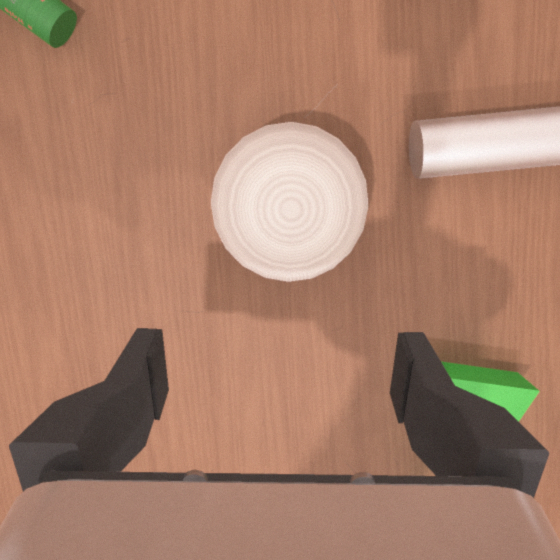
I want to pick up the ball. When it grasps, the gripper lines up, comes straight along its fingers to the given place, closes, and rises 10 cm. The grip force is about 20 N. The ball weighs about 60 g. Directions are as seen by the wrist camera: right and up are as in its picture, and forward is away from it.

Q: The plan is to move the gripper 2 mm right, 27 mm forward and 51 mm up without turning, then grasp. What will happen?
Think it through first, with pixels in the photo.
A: Open fingertips: (188, 206) and (382, 209)
Their height above the table: 34 mm
Way in: clear.
The fingers overlap it by 24 mm from their tips.
Width at the pads: 56 mm
Once gripped, the pads press on it about 10° from head-on.
Weight: about 60 g
Center of mass: (289, 203)
The pads can hold that.
Answer: It's held firmly, and lifts cleanly.
